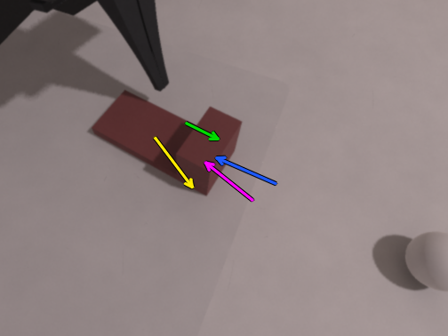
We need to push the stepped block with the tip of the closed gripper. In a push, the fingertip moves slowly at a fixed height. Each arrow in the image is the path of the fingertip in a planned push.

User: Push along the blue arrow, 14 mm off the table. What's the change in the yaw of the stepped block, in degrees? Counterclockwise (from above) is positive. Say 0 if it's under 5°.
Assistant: 0
